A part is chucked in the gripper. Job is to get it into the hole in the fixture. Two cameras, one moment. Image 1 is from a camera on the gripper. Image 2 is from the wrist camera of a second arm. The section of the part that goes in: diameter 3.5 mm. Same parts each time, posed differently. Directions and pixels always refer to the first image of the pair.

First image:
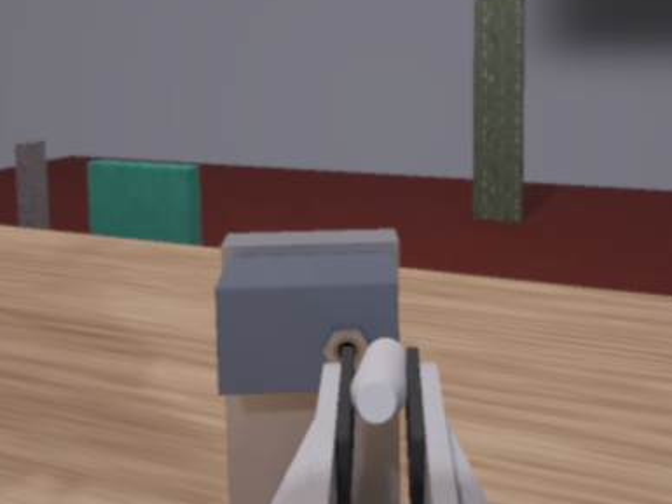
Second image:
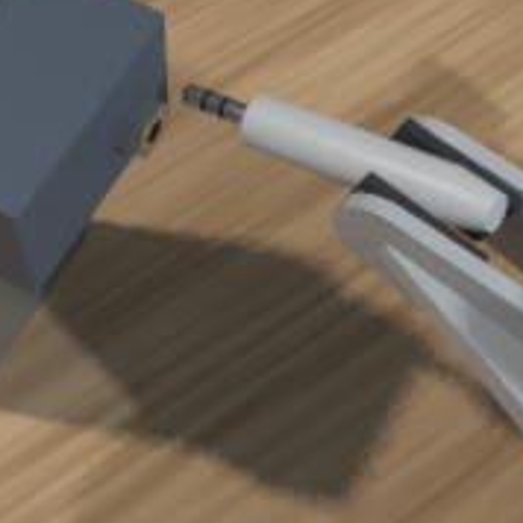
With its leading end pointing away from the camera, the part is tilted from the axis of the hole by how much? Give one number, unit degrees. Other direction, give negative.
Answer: 17
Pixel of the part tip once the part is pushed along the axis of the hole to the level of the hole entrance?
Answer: (387, 350)
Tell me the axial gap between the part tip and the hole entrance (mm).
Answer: 0.5

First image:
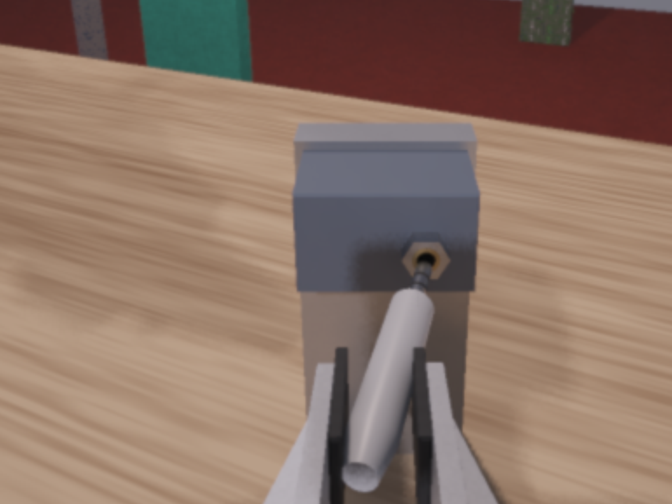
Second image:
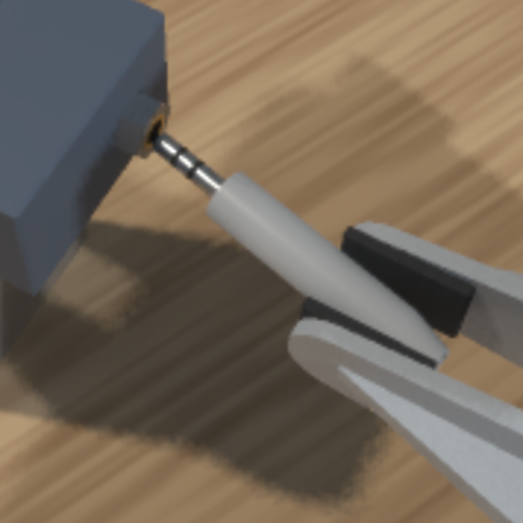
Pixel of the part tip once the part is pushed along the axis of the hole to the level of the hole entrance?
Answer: (424, 265)
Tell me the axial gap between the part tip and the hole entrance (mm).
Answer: 0.8

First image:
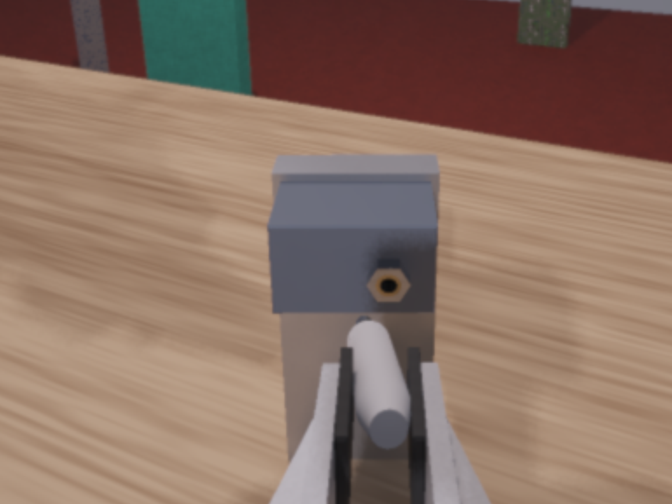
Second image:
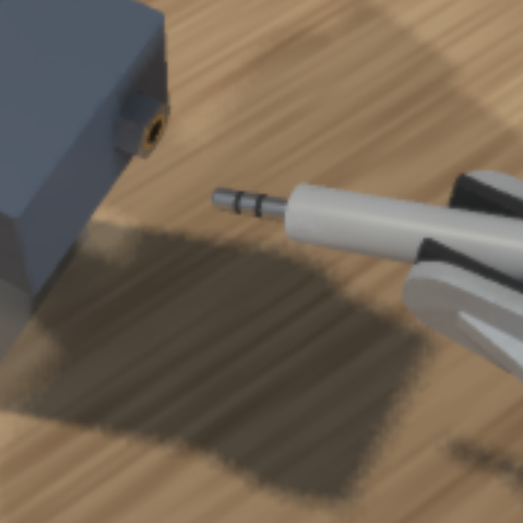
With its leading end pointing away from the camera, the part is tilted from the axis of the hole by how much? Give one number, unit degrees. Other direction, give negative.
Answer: 21
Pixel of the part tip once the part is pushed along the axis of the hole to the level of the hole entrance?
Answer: (365, 285)
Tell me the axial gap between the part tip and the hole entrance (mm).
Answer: 13.8

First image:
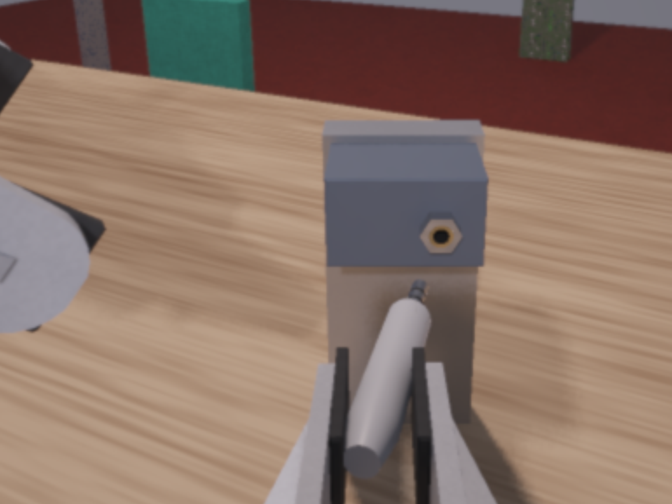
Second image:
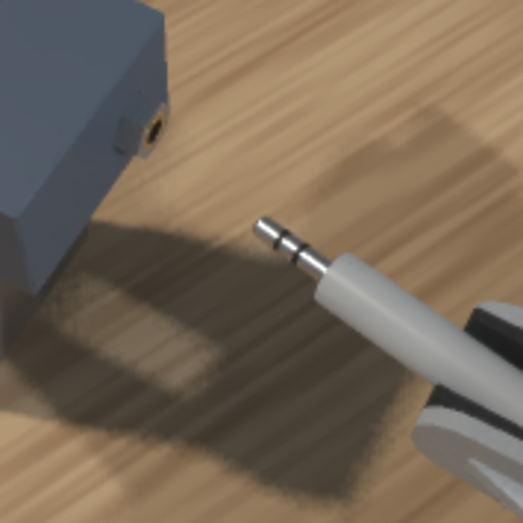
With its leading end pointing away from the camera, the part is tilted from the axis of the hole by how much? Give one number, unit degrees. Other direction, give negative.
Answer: 7
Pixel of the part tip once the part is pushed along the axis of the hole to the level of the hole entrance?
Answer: (415, 236)
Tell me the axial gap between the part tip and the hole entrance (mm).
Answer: 21.5
